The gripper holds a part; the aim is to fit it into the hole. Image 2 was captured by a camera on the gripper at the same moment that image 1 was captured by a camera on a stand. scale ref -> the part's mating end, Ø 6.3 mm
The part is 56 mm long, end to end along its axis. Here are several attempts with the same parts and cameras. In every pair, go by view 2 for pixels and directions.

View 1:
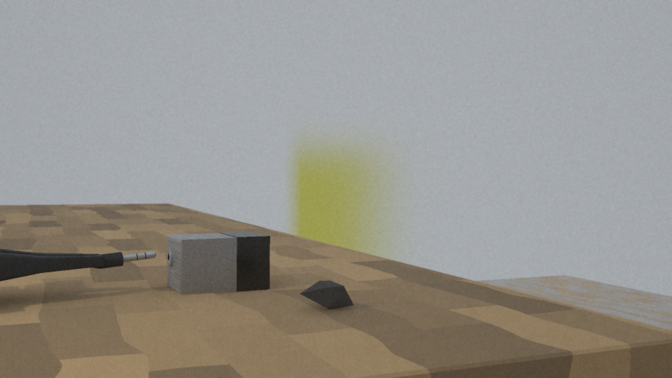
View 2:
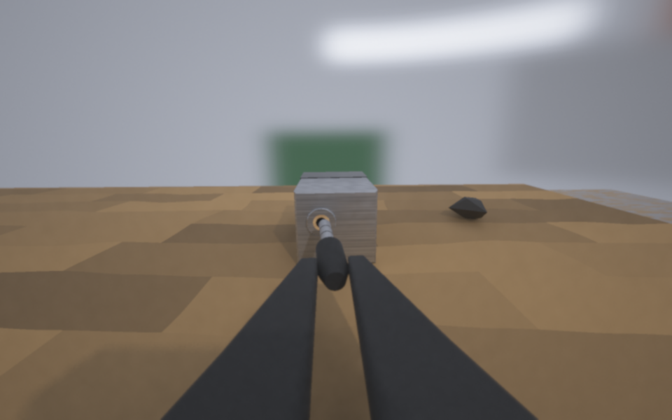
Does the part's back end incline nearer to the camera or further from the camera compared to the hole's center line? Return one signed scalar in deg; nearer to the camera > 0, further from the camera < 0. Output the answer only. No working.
-4

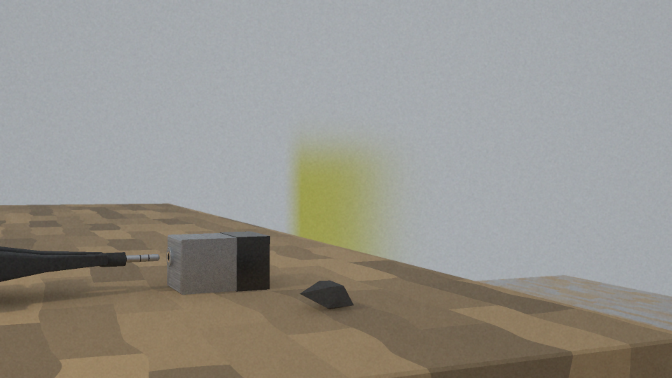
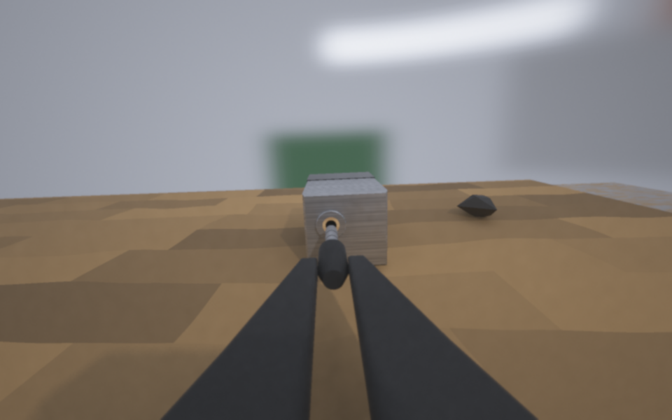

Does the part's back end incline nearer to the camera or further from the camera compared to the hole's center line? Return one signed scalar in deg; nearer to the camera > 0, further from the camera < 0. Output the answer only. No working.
0

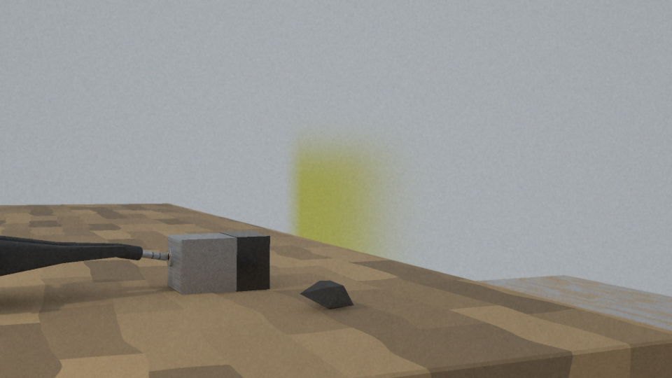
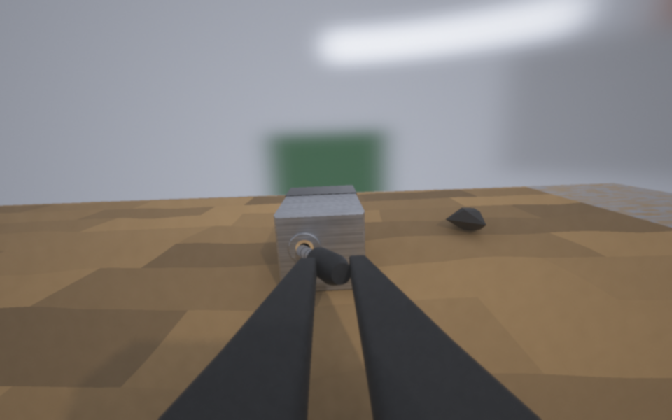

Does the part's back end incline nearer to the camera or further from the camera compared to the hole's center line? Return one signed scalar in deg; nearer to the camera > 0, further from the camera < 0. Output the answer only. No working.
17
